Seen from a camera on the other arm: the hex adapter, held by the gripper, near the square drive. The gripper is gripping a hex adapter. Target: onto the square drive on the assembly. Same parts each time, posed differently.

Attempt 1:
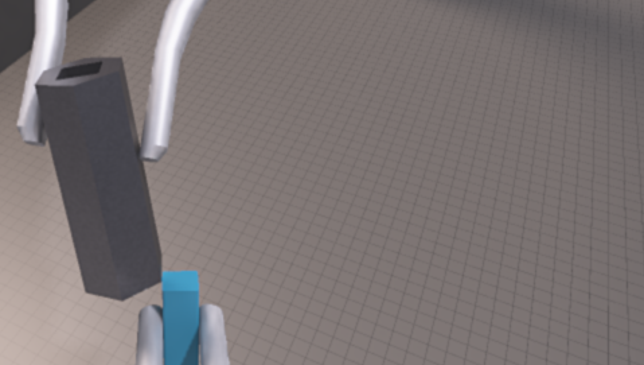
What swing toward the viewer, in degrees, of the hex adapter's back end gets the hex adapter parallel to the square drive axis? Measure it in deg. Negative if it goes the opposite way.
-3

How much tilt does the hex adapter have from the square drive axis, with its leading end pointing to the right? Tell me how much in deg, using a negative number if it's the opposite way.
9

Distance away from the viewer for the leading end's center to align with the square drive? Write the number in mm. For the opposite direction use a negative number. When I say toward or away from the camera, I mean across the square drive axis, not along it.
2.5
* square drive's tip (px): [180, 280]
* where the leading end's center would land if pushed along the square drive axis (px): [125, 290]
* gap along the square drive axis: 2.8 mm

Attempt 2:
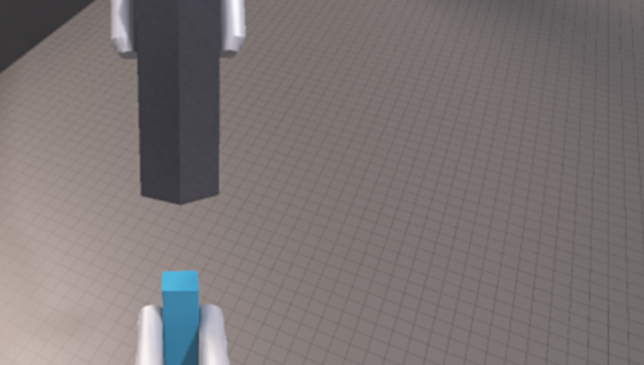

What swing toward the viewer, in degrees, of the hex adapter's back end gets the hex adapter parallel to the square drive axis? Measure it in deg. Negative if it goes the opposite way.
0

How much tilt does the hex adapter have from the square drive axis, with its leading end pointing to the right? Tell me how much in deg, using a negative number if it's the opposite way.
0

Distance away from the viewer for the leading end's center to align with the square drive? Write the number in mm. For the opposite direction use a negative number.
0.0
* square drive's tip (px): [180, 280]
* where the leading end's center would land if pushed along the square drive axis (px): [180, 280]
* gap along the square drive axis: 17.7 mm

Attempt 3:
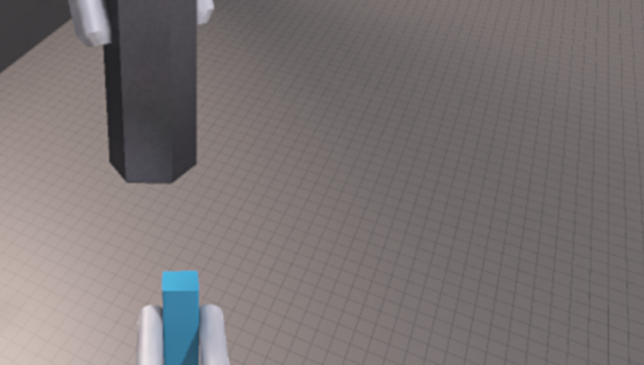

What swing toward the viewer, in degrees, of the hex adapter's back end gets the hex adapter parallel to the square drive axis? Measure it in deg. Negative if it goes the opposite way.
-7

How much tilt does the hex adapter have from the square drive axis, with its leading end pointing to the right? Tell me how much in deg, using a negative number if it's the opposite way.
0

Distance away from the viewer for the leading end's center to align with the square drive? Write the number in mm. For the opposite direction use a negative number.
-0.7
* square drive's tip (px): [180, 280]
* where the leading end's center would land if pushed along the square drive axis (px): [155, 279]
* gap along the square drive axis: 21.5 mm

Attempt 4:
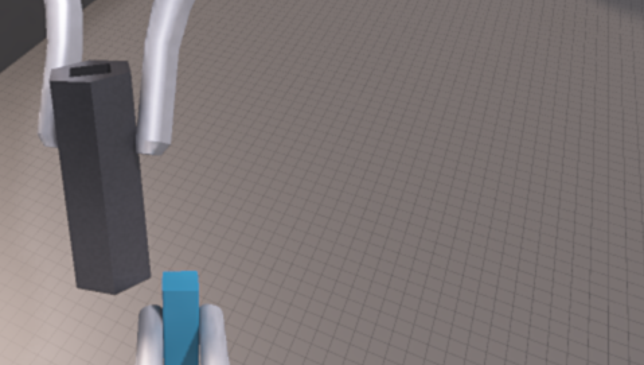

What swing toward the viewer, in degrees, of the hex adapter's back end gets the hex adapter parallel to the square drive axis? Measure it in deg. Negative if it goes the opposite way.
-1

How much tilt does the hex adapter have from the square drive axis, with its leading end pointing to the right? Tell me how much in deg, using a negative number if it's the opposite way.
4

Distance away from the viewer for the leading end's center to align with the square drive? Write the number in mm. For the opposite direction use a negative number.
-1.3
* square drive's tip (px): [180, 280]
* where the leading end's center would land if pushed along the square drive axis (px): [113, 278]
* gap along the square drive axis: 1.3 mm

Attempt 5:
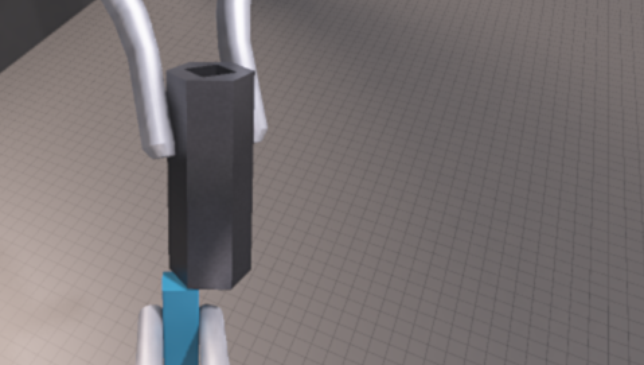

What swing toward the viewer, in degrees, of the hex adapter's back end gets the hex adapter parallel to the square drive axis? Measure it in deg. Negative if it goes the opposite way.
0

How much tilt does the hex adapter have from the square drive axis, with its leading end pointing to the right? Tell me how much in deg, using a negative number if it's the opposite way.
0

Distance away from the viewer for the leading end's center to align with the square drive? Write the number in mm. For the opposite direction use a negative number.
-3.2
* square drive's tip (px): [180, 280]
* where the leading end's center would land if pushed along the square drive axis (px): [209, 271]
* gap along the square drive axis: 0.2 mm
